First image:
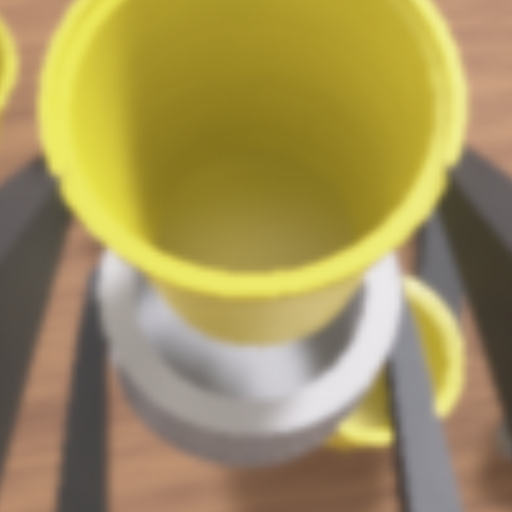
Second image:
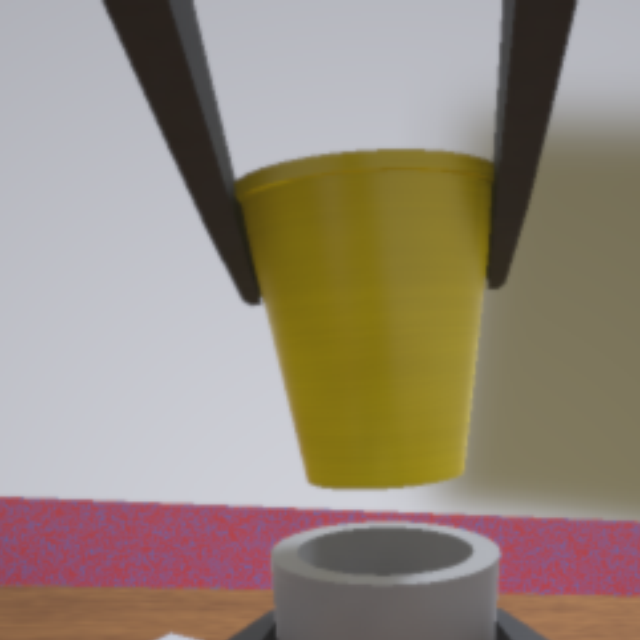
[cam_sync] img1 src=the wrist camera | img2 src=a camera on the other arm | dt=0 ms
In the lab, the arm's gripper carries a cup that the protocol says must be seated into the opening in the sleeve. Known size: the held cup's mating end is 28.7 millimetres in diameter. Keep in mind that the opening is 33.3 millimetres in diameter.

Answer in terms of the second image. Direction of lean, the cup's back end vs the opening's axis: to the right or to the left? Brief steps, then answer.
Tip at [385, 474]
30 mm back along its center line: [373, 291]
If it were straight, that would be at [383, 291]
The difference has a component of 10.1 px to the left
At about 6.03 px/mm, that's 10.1 / 6.03 = 1.7 mm
Its back end leans asin(1.7 / 30) = 3° that way, so its tip points to the right
Answer: left
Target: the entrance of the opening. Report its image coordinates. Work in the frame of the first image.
[250, 286]
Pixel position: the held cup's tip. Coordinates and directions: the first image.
[256, 244]
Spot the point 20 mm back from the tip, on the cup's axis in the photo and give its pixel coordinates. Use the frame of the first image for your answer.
[254, 187]
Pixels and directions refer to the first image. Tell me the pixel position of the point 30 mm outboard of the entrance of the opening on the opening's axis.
[262, 209]
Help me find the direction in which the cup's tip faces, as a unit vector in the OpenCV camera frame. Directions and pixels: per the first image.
[-0.01, 0.39, 0.92]
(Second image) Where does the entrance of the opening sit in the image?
[385, 548]
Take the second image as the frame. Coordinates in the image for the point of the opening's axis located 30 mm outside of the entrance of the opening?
[383, 378]
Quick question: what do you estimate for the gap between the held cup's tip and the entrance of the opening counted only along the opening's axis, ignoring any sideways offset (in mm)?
13.5
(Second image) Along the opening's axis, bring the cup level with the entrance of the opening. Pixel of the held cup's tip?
[386, 546]
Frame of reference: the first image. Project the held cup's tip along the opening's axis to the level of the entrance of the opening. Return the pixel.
[251, 276]
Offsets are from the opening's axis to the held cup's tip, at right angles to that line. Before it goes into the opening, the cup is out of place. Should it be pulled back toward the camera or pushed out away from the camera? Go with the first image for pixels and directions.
Pulled back
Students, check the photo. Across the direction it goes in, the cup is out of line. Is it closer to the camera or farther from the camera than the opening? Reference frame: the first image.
Farther
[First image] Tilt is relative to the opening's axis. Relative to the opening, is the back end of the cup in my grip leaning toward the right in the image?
No
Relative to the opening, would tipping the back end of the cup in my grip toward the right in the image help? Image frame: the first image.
Yes
